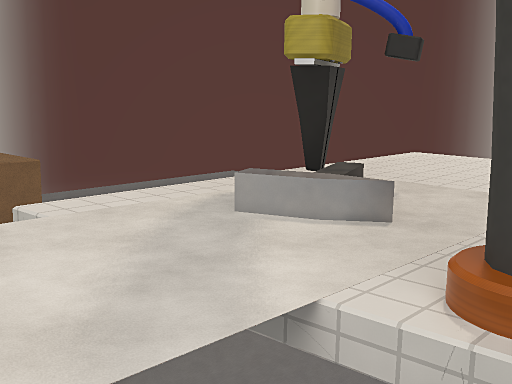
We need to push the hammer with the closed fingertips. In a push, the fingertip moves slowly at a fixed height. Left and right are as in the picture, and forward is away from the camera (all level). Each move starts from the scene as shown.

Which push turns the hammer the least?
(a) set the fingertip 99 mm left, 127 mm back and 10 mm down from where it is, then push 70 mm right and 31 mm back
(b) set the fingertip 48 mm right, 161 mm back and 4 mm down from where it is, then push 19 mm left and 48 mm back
(a)

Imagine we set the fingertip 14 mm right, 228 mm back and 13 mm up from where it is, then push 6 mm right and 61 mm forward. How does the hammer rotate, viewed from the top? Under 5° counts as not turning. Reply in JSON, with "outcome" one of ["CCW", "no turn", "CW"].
{"outcome": "CCW"}

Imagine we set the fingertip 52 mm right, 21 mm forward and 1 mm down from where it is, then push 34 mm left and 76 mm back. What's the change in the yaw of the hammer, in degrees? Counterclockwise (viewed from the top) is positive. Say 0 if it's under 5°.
0
